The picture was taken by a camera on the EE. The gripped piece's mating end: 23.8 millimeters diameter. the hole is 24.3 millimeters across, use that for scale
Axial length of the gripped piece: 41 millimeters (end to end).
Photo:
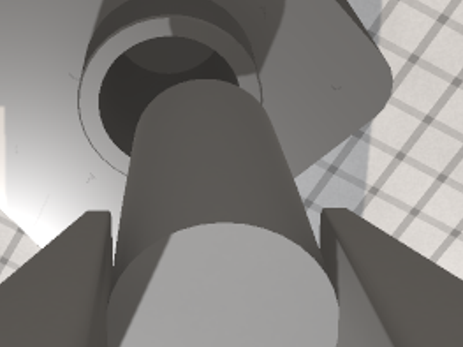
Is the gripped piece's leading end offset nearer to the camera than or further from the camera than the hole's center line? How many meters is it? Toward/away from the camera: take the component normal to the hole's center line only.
further, 0.0005 m

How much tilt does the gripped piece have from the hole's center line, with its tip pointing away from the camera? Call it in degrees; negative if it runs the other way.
0.0

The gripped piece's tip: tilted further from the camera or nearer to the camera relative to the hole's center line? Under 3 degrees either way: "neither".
neither

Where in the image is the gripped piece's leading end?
[204, 144]

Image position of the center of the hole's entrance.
[170, 103]

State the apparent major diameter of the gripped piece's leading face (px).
141 px

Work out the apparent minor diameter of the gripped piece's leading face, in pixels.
127 px

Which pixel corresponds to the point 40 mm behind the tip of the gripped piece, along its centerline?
[221, 318]

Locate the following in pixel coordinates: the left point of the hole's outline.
[98, 107]

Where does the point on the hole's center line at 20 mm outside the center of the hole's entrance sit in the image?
[171, 162]

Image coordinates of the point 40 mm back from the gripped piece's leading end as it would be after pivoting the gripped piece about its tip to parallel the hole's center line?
[221, 318]

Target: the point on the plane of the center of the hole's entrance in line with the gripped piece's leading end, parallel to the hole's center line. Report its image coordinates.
[200, 104]
